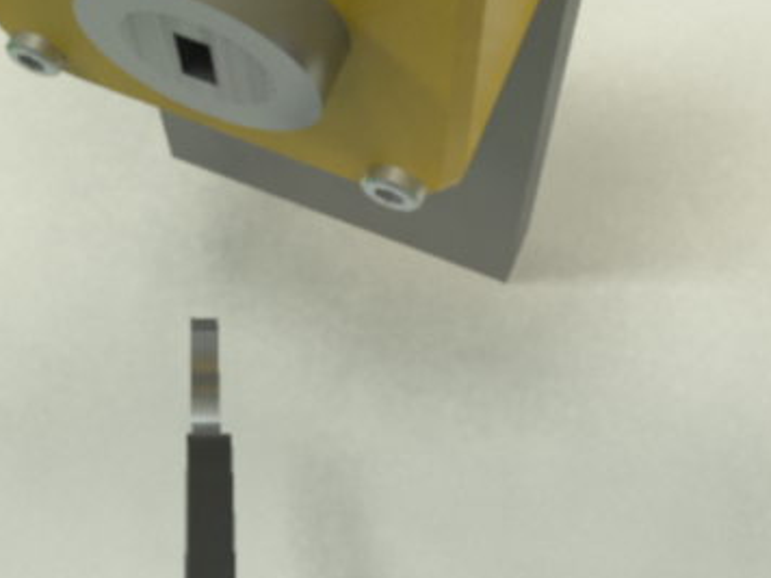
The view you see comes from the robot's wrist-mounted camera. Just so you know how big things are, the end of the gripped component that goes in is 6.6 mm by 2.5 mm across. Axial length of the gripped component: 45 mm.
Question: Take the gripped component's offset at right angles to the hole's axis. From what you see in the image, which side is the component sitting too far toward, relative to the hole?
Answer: The right
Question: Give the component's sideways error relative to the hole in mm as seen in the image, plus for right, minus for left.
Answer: +9.9 mm
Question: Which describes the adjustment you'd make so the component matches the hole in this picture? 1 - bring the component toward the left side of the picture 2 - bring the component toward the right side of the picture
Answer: 1
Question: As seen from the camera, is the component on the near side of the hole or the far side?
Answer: far
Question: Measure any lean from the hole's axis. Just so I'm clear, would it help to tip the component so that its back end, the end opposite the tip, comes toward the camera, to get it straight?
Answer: No
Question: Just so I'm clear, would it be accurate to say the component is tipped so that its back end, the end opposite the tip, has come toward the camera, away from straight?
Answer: Yes
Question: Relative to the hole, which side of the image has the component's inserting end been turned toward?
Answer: Left
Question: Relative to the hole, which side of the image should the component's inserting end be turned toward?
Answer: Right
